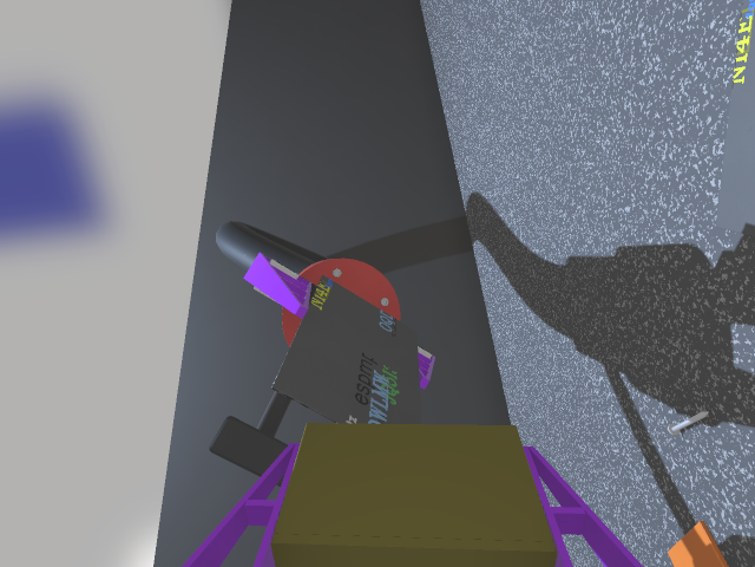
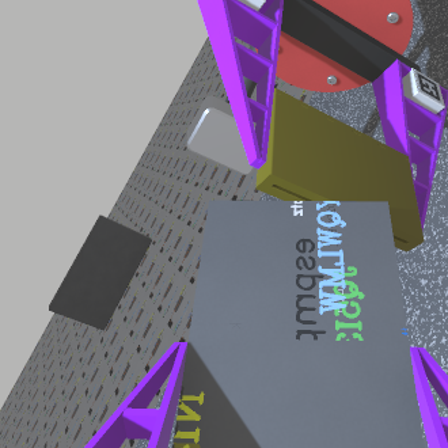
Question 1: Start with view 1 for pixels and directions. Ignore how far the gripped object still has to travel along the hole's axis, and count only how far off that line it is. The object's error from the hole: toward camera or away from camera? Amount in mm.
Away from camera, 1.3 mm.
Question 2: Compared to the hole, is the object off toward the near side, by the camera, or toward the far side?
Toward the far side, 1.3 mm.
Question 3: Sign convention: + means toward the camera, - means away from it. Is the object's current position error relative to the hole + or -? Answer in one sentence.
The error is -.
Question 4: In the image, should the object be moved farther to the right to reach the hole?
Yes
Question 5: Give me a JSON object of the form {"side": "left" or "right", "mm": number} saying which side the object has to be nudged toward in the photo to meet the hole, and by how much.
{"side": "right", "mm": 17.9}
